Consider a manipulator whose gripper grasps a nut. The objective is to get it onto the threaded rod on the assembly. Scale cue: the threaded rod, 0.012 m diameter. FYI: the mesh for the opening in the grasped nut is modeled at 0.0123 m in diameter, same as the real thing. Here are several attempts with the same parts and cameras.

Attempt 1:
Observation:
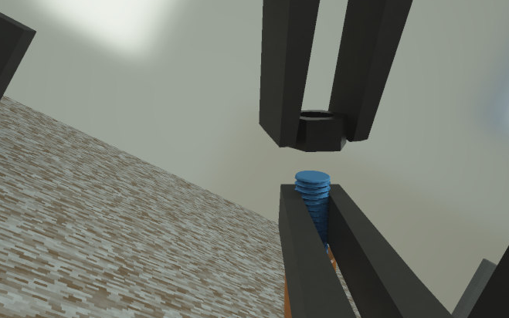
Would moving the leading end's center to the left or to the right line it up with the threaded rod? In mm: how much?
0 mm

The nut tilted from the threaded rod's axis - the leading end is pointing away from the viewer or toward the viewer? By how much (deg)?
0°

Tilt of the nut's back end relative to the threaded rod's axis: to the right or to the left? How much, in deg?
0°
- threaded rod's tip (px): (312, 175)
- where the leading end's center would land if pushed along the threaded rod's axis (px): (312, 175)
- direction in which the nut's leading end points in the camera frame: [0.01, 0.99, 0.14]
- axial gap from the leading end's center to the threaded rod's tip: 11 mm

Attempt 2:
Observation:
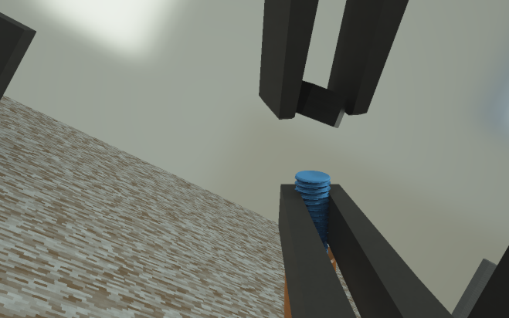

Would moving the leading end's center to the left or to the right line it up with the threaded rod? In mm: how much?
2 mm right

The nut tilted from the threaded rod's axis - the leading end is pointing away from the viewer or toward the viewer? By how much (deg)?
9° toward

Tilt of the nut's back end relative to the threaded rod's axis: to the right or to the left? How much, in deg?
20° right
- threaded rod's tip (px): (312, 175)
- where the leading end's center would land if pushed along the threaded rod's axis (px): (306, 175)
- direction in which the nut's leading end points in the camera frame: [-0.36, 0.93, 0.07]
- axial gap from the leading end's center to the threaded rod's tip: 20 mm

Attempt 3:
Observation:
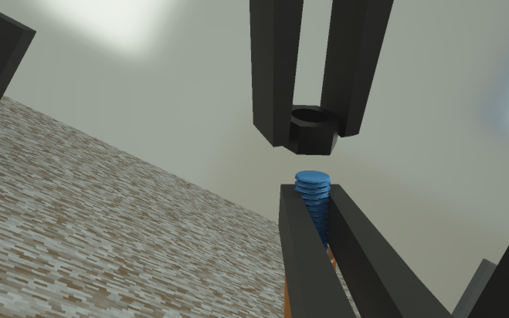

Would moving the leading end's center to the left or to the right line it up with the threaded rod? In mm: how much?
3 mm right

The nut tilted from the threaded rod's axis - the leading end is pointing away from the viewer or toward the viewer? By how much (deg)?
12° away

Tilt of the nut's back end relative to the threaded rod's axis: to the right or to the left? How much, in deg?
6° right
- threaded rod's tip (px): (312, 175)
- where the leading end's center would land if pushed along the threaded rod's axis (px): (304, 170)
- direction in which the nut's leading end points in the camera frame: [-0.05, 0.93, 0.36]
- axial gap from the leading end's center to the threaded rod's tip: 10 mm

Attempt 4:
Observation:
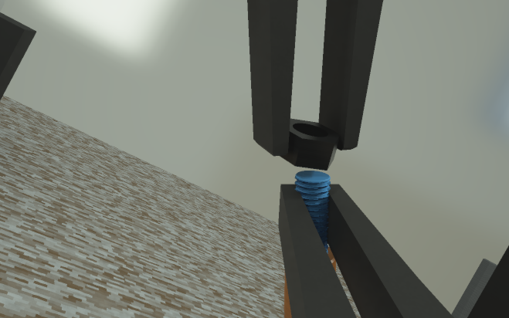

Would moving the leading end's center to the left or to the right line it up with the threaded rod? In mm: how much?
3 mm right

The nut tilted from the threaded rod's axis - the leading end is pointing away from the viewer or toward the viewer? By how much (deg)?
7° away

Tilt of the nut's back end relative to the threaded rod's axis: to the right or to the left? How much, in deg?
12° right
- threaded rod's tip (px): (312, 175)
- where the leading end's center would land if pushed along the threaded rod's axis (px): (302, 169)
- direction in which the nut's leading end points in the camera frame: [-0.17, 0.94, 0.30]
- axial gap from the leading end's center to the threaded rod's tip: 5 mm

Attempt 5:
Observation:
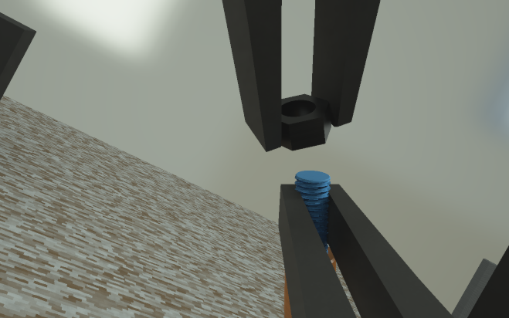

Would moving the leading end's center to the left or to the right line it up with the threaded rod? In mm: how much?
5 mm right

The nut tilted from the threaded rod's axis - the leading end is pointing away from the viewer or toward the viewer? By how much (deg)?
19° away

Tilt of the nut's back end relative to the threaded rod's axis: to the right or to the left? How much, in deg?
7° left
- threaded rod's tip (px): (312, 175)
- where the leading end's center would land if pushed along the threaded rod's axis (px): (299, 170)
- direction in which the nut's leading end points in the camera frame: [0.20, 0.89, 0.41]
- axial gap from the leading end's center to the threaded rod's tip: 13 mm

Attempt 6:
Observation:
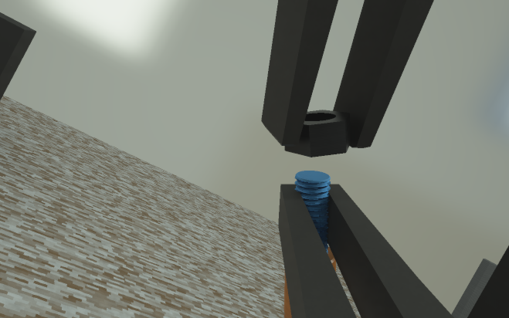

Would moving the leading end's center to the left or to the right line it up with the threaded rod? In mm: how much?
1 mm left

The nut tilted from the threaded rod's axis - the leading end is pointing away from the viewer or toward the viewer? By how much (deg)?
3° away

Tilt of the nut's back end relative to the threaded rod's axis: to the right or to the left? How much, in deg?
5° left
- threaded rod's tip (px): (312, 175)
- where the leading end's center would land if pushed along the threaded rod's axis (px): (317, 178)
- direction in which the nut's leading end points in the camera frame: [0.11, 0.98, 0.17]
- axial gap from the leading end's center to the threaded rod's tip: 11 mm

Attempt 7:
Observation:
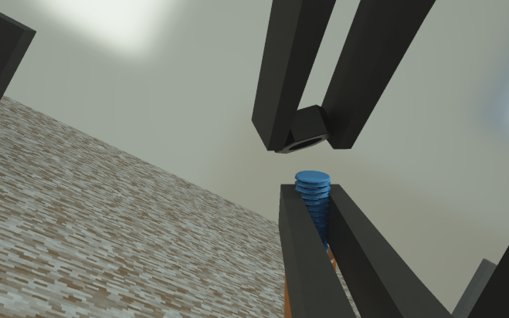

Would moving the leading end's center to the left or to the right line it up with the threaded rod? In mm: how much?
3 mm right

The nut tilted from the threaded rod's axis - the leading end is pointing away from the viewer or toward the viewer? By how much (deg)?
22° toward

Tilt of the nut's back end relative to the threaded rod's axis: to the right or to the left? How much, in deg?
22° left
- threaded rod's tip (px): (312, 175)
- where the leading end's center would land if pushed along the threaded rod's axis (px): (304, 171)
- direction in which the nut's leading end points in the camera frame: [0.28, 0.91, -0.30]
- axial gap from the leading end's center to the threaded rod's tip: 10 mm

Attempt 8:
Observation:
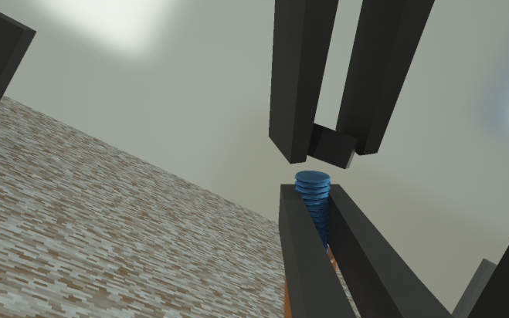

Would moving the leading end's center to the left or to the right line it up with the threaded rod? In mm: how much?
2 mm left

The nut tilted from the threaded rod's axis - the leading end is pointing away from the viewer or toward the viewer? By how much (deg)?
12° toward

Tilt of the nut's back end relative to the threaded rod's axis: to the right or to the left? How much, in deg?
19° right
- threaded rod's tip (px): (312, 175)
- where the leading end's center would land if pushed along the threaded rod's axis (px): (317, 176)
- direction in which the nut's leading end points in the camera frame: [-0.35, 0.94, 0.03]
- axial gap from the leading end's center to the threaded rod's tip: 7 mm
